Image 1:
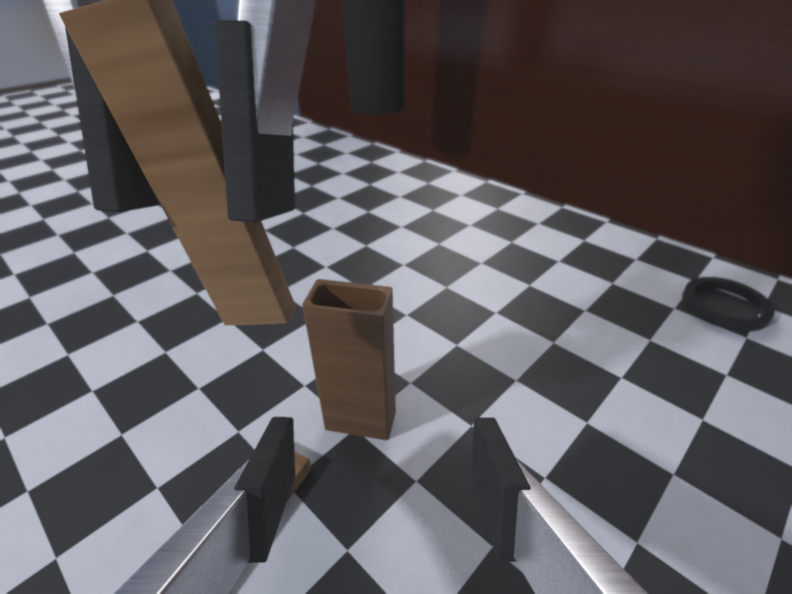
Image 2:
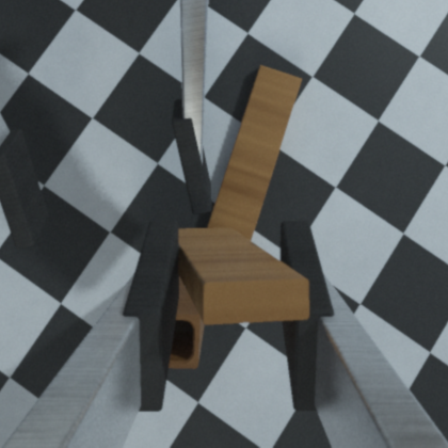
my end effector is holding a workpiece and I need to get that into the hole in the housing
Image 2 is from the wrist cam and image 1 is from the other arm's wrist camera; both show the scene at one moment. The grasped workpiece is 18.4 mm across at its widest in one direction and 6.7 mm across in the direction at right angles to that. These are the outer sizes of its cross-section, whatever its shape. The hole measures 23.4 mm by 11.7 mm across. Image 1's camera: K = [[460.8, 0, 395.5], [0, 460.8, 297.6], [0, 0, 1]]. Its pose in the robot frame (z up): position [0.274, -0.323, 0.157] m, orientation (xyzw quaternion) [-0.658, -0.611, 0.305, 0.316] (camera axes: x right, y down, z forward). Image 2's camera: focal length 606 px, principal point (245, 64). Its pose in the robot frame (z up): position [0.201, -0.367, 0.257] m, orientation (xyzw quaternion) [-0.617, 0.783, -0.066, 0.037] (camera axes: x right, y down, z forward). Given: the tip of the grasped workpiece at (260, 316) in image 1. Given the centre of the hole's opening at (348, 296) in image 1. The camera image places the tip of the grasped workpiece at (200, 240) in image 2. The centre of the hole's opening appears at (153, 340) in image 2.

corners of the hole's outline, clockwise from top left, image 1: (320, 282), (386, 289), (378, 311), (308, 303)
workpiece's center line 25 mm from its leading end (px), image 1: (221, 231)
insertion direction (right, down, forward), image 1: [0.02, 0.79, 0.61]
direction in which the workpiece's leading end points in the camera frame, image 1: [0.20, 0.80, 0.57]
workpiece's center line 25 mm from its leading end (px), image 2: (214, 255)
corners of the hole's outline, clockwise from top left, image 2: (116, 318), (193, 321), (192, 362), (113, 360)
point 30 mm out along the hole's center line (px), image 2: (139, 376)
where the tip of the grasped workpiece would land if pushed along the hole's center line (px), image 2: (202, 233)
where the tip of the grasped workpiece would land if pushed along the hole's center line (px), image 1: (271, 358)

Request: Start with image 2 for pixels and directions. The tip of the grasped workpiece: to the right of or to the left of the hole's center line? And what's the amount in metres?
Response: right, 0.0143 m

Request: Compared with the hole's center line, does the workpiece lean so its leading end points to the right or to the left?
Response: left

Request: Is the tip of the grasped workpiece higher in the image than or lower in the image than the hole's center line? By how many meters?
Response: higher, 0.0310 m

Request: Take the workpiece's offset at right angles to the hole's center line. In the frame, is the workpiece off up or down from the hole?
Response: up

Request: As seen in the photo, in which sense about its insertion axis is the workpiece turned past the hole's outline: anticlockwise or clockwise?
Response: anticlockwise

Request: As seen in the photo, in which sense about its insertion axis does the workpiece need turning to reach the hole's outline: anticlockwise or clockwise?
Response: clockwise
